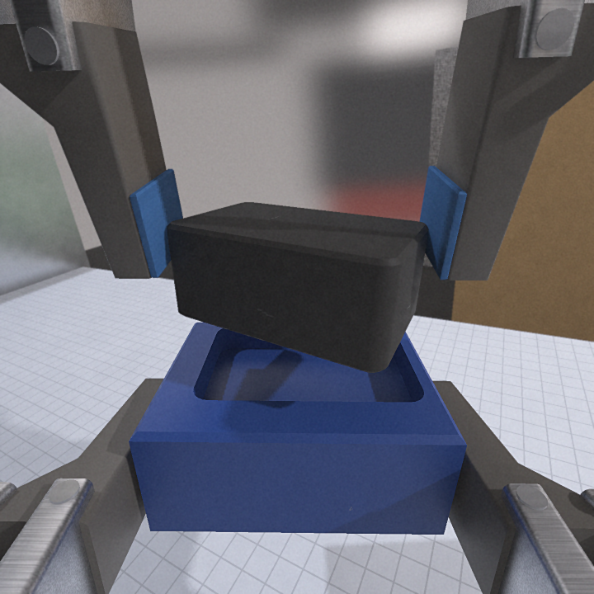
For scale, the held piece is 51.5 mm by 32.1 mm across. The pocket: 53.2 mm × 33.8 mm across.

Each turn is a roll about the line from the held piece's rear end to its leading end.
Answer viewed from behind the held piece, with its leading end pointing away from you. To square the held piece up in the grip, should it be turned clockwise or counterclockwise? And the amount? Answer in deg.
Counterclockwise, 24.9°
